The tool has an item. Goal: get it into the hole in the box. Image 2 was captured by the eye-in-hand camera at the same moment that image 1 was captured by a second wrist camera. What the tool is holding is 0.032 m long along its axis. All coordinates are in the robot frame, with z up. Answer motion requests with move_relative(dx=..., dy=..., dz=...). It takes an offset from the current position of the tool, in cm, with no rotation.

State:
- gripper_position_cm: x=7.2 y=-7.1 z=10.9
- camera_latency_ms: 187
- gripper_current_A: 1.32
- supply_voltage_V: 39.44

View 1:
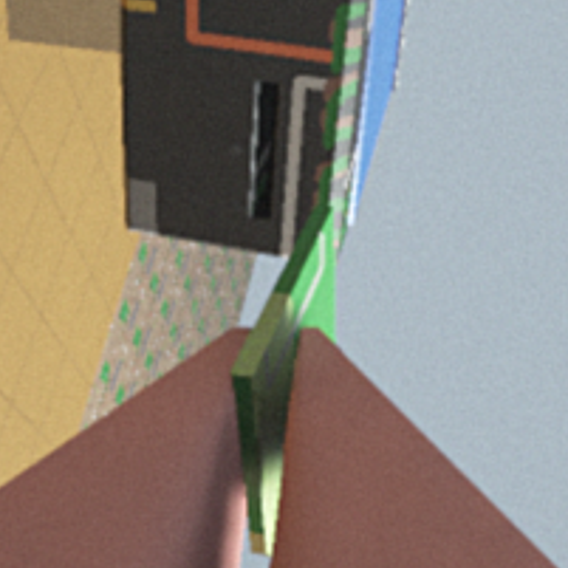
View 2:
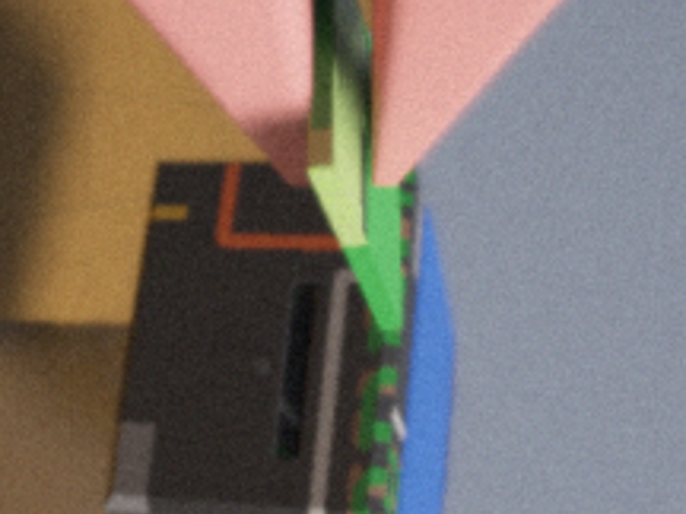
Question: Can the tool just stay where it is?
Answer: move_relative(dx=0.0, dy=0.0, dz=0.0)
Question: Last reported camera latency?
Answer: 187 ms
